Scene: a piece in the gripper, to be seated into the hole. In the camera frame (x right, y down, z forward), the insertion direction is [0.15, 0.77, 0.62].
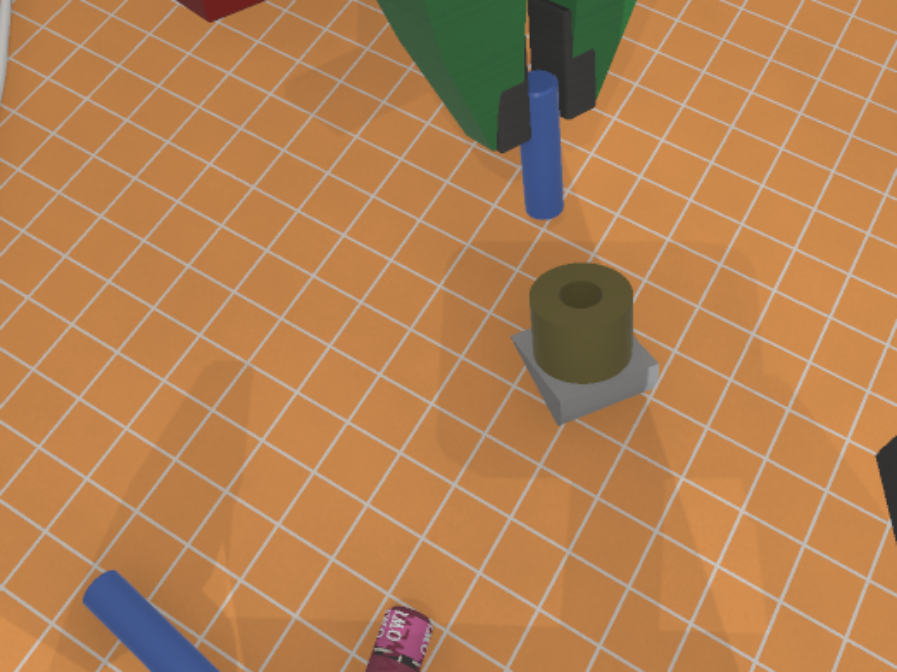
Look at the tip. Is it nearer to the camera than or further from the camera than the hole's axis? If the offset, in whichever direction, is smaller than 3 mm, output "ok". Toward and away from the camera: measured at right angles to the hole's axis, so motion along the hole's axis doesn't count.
Further
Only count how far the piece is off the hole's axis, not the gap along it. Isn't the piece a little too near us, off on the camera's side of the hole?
No
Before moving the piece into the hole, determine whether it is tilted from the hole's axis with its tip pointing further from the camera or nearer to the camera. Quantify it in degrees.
Further, 8°
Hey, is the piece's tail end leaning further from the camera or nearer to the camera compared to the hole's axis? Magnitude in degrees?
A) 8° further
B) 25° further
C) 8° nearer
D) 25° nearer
C
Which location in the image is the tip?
(544, 208)
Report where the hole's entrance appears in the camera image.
(580, 294)
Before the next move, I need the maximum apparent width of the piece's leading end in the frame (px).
33 px
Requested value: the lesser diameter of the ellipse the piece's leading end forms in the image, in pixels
23 px
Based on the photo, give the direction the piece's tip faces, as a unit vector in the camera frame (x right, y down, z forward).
[0.18, 0.66, 0.73]
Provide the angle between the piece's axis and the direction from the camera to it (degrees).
46°
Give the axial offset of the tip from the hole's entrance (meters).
0.0059 m
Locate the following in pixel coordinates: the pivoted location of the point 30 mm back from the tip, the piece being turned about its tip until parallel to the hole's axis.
(538, 85)
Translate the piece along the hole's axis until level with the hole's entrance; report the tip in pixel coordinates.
(545, 230)
